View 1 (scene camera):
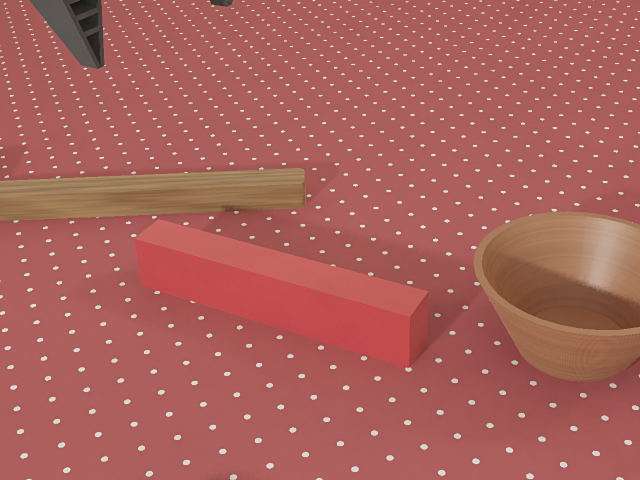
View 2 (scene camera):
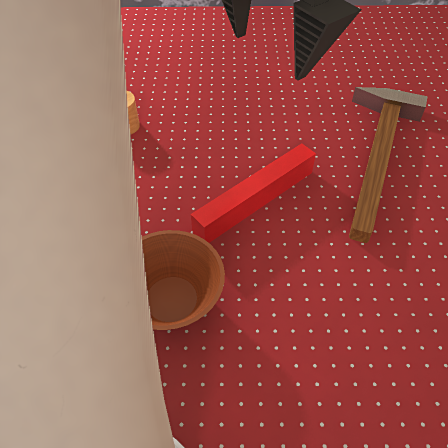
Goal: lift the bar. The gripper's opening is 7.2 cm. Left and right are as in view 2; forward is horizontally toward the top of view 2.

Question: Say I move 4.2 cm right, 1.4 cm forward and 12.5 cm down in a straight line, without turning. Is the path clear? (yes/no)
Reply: yes
